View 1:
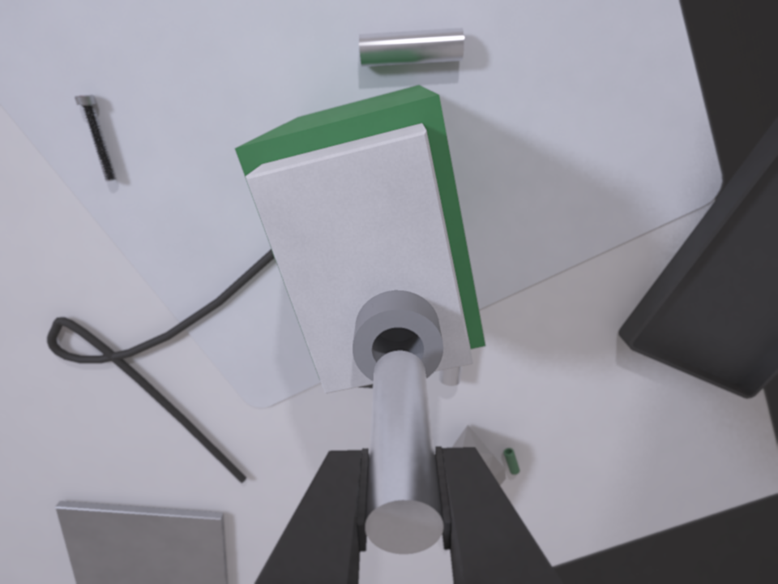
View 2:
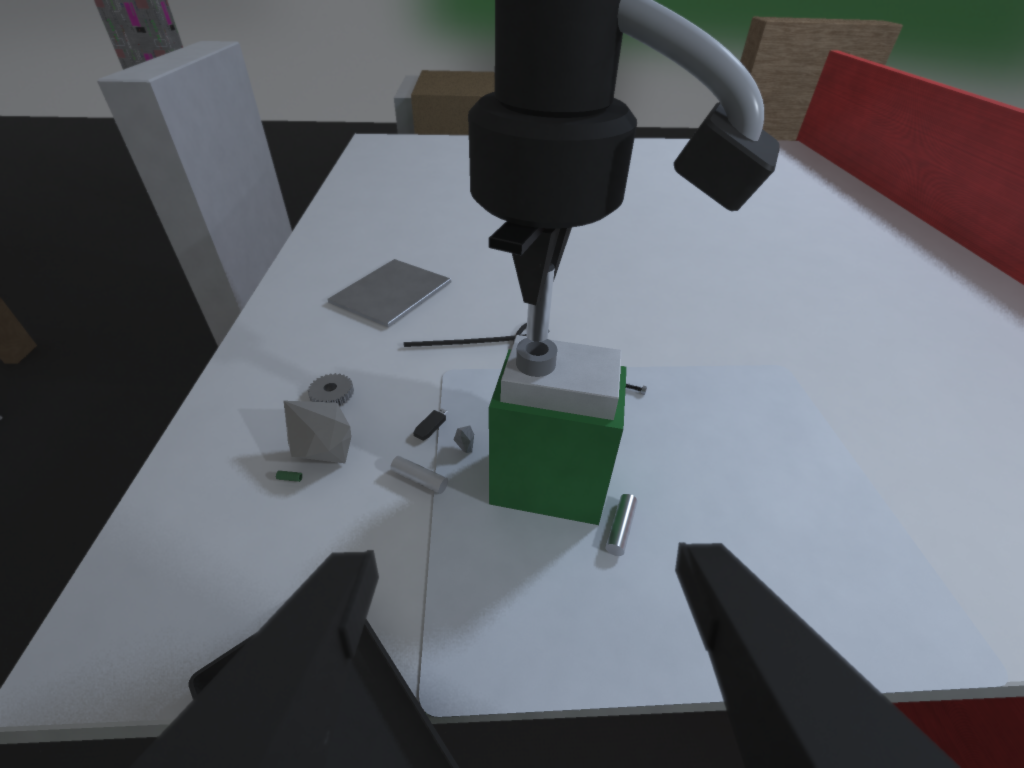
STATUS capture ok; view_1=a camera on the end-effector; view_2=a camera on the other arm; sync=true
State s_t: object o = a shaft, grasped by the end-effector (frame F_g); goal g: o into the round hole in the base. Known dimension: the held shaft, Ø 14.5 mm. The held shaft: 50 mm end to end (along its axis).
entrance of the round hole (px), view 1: [397, 350]
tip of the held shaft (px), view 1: [399, 372]
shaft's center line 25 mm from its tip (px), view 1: [401, 434]
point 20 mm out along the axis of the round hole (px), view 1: [398, 390]
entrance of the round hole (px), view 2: [537, 348]
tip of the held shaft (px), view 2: [537, 335]
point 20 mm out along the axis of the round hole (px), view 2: [538, 324]
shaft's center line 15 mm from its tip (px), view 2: [538, 316]
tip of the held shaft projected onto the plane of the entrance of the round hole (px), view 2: [536, 348]
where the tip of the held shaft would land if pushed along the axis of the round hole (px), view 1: [398, 351]
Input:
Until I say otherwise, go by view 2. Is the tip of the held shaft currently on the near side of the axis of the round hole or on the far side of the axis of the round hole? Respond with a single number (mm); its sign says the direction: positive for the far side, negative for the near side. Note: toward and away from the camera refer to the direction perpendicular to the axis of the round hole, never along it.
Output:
-0.1
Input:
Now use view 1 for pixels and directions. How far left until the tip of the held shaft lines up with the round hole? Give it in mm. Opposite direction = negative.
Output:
0.3
